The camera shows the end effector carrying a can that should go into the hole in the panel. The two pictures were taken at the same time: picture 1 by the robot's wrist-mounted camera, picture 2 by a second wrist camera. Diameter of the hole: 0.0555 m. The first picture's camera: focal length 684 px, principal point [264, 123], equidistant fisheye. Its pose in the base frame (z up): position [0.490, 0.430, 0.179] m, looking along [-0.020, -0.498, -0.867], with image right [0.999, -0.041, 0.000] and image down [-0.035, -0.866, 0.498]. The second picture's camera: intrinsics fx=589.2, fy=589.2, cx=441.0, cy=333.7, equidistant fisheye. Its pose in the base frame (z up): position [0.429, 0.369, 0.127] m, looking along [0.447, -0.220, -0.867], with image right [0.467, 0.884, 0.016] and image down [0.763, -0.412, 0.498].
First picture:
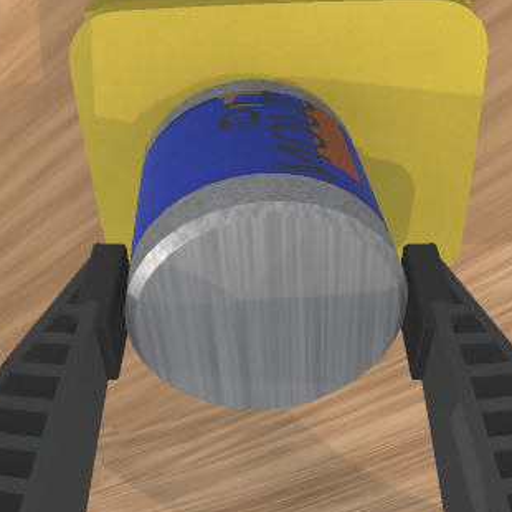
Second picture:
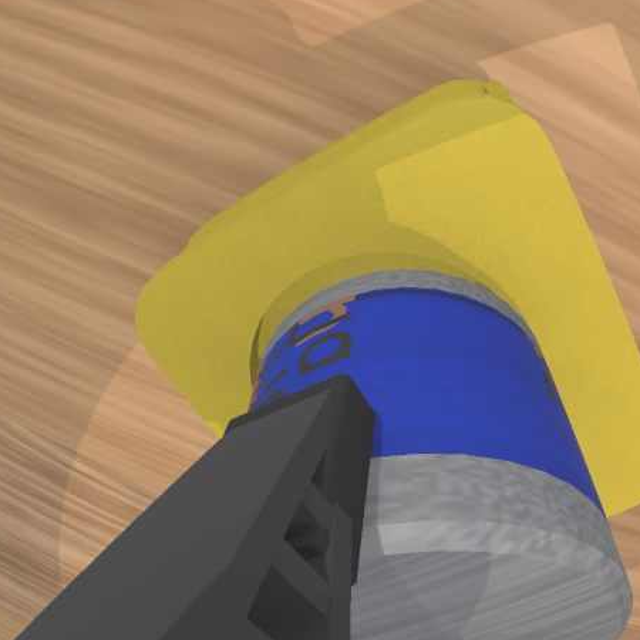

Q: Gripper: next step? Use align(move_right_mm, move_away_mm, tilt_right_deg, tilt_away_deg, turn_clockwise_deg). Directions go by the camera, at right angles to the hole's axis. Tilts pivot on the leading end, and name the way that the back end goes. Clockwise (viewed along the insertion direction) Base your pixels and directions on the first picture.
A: align(0.1, 3.0, -5, 3, 0)

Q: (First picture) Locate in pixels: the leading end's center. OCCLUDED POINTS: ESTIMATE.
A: [249, 175]

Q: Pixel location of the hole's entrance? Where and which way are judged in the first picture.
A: [250, 175]

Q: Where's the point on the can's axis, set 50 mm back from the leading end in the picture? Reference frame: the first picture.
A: [267, 312]

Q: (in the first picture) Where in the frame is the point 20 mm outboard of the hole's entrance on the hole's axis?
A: [248, 223]

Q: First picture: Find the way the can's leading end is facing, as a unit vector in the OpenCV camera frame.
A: [-0.08, -0.46, 0.89]

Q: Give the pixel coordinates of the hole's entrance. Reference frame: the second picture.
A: [389, 386]

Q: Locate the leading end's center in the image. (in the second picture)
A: [402, 393]

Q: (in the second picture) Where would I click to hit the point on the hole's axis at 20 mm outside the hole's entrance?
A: [382, 454]

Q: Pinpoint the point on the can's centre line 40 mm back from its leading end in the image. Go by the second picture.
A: [415, 574]

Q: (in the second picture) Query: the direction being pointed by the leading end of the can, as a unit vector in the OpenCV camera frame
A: [-0.09, -0.54, 0.83]

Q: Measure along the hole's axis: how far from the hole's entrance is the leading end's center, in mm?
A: 4.2 mm

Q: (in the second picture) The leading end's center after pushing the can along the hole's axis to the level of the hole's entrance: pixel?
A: [403, 380]

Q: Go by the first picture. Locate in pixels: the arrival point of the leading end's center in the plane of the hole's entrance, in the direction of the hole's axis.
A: [250, 165]

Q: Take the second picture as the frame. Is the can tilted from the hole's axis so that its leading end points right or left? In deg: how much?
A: left, 5°

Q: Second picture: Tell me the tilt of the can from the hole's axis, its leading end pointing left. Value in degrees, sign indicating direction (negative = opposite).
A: +5
